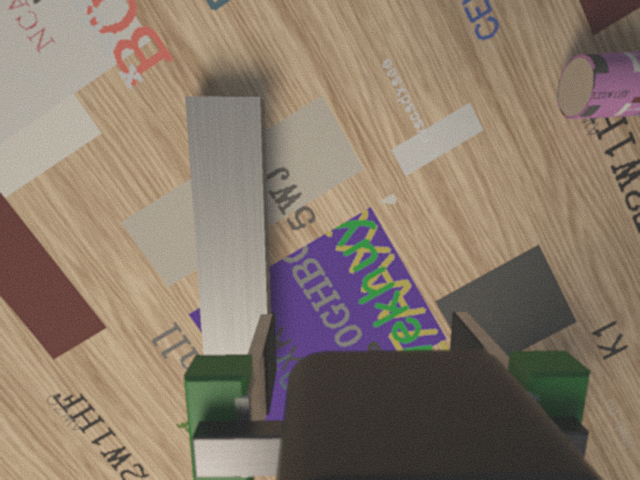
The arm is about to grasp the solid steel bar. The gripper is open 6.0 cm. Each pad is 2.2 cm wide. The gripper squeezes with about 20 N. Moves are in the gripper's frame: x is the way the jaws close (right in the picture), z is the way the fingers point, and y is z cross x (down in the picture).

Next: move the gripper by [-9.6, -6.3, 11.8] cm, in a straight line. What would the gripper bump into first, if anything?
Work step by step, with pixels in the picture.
Path of the gripper's tip: [363, 341] to [181, 152]
Height above the table: 12.0 cm to 0.2 cm
After 14.1 cm, a finger hits the solid steel bar at [250, 149].
Answer: The solid steel bar

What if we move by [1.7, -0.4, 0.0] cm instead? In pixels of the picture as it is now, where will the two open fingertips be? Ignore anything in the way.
[324, 332] and [498, 330]

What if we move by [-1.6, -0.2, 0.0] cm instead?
[228, 337] and [402, 335]

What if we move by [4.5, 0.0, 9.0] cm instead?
[370, 266] and [476, 265]

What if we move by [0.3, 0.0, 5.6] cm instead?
[293, 287] and [417, 285]

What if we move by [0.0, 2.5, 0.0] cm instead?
[278, 406] and [445, 404]

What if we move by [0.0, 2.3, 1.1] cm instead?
[280, 385] and [436, 383]

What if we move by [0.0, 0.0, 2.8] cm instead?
[282, 310] and [428, 309]

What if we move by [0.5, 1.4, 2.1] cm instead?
[295, 348] and [444, 347]
